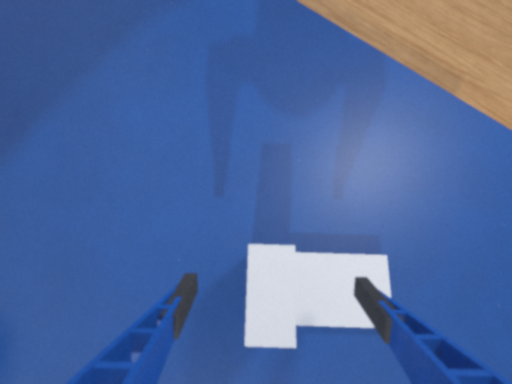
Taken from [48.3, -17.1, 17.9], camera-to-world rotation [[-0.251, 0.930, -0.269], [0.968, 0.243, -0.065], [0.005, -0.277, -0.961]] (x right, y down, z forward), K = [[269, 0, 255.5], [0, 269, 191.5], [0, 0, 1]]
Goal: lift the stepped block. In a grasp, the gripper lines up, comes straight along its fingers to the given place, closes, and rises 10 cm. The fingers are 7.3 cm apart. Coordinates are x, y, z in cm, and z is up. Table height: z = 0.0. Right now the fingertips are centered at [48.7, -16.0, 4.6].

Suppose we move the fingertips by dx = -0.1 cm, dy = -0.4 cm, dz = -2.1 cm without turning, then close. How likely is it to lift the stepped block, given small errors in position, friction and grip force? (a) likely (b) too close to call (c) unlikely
a

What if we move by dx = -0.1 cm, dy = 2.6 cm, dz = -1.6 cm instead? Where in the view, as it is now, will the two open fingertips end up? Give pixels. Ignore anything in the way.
[253, 292] and [393, 295]

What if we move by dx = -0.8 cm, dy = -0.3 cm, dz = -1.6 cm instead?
[203, 264] and [339, 266]
